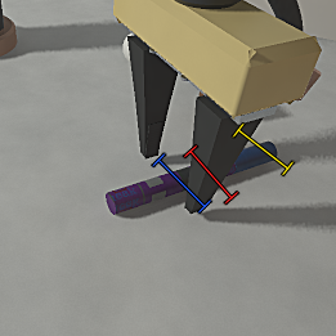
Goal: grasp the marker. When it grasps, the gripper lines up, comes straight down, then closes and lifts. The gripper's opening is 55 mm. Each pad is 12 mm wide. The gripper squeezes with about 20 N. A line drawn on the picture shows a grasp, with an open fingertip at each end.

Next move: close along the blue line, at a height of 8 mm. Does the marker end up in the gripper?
Yes
